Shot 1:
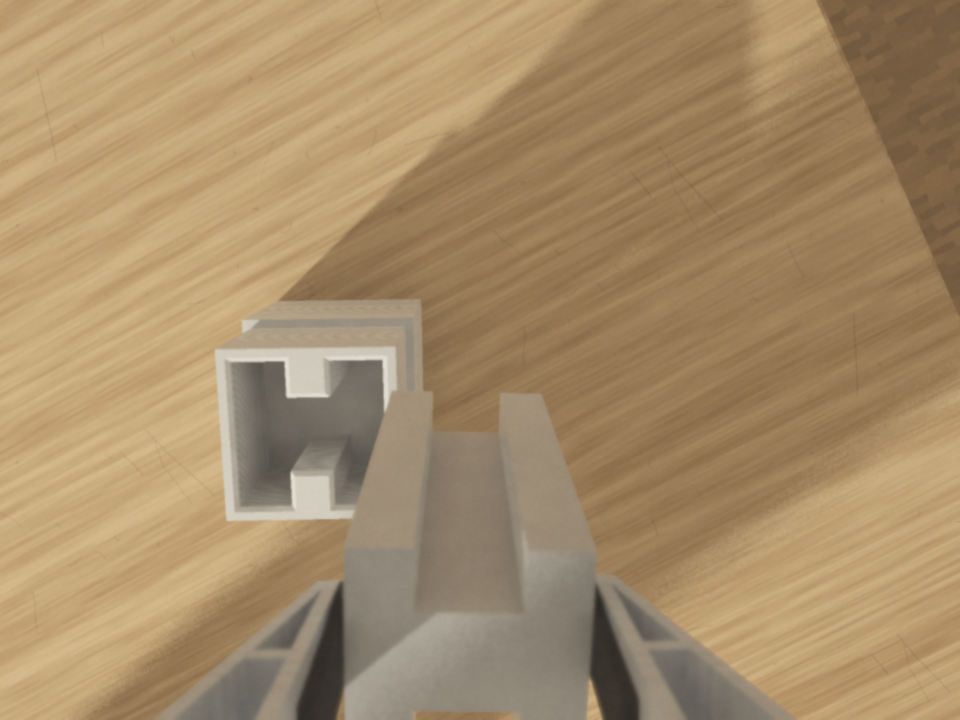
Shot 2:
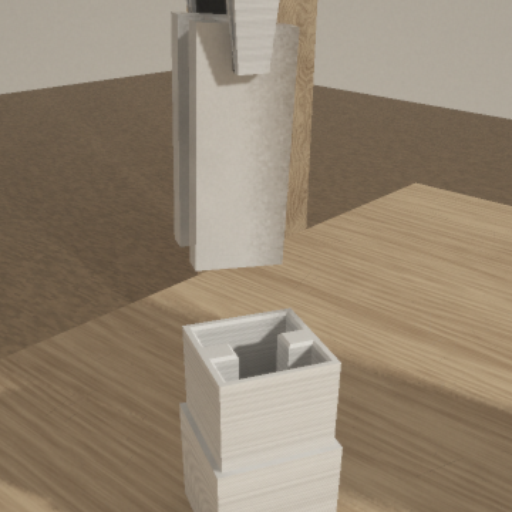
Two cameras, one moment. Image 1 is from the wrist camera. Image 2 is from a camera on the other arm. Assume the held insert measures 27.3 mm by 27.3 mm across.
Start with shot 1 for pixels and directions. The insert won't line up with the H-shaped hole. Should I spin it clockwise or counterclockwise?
Spin it 2° counterclockwise.
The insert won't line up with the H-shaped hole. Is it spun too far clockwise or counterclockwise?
It's spun 2° too far clockwise.
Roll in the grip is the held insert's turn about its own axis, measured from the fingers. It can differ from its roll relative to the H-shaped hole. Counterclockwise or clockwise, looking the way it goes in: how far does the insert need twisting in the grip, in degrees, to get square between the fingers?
counterclockwise, 2 degrees
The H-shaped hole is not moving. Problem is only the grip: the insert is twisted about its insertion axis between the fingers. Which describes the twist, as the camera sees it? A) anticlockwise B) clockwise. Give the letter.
B
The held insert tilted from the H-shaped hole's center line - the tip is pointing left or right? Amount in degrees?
left, 1°
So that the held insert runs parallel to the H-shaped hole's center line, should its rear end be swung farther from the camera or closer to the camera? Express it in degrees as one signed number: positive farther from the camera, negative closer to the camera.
-2
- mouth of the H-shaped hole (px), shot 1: [309, 435]
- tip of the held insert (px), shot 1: [464, 463]
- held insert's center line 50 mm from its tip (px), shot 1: [466, 596]
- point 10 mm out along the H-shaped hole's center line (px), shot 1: [300, 449]
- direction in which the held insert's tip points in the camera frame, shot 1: [-0.02, -0.22, 0.97]
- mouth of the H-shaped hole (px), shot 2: [258, 343]
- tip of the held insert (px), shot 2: [226, 250]
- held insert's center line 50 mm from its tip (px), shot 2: [231, 80]
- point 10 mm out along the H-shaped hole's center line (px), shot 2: [259, 313]
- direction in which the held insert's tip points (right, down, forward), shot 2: [-0.07, 0.85, 0.53]
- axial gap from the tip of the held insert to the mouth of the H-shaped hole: 1.7 cm
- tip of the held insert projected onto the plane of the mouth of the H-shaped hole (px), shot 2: [227, 298]
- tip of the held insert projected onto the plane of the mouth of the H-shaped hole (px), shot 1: [464, 438]
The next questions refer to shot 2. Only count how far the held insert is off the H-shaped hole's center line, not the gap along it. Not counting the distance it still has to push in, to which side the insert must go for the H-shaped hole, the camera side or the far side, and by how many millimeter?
To the camera side, 30 mm.
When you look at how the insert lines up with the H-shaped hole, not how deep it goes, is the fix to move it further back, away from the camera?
No
